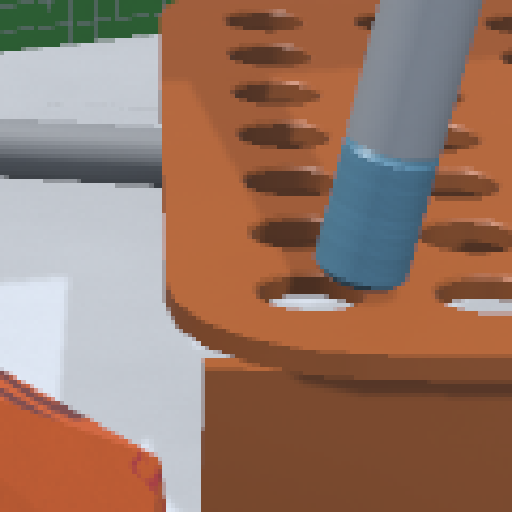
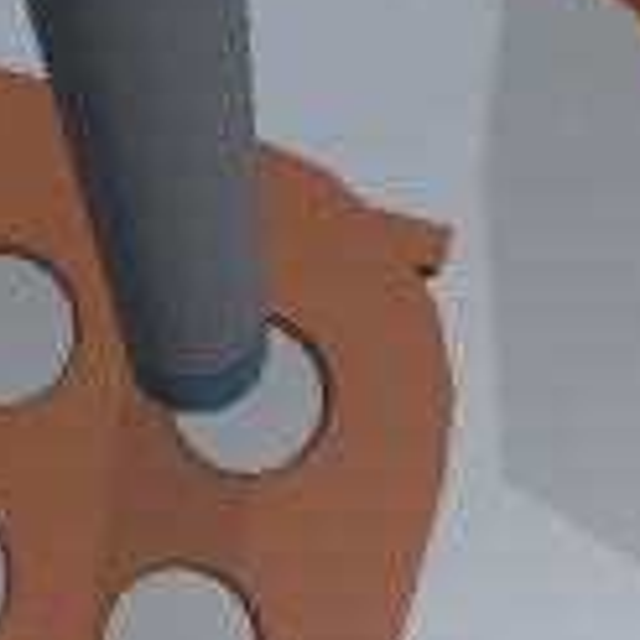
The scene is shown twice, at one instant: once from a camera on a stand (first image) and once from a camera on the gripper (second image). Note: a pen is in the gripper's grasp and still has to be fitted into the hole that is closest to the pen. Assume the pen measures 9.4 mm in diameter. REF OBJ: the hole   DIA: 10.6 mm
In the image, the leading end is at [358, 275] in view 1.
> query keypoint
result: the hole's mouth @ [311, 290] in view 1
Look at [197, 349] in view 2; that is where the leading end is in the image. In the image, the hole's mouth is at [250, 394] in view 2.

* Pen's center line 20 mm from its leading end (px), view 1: [408, 86]
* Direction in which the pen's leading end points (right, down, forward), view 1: [-0.20, 0.89, 0.41]
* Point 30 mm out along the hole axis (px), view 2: [328, 341]
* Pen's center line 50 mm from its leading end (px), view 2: [159, 128]
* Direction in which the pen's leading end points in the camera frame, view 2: [0.17, 0.09, 0.98]
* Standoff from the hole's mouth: 2 mm
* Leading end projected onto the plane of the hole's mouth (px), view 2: [193, 353]
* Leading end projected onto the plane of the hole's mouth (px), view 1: [357, 297]
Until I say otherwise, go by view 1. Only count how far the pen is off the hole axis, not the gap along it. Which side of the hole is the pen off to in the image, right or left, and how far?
Right, 5 mm
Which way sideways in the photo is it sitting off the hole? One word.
right
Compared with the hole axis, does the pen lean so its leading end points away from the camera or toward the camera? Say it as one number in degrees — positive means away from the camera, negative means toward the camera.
+3
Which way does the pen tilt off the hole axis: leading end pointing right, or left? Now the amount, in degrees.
Left, 11°
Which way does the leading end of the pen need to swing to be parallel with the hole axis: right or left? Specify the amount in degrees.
Right, 11°
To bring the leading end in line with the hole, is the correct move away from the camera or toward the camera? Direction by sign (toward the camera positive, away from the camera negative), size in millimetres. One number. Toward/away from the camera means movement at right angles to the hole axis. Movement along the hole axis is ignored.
-1
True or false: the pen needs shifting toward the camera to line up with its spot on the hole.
False
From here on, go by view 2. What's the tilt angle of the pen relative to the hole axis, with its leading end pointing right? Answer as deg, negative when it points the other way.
+10
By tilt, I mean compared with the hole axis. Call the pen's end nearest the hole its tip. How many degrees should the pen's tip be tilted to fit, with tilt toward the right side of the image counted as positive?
-10°
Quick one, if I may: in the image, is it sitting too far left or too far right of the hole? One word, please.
left
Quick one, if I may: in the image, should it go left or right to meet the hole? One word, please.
right
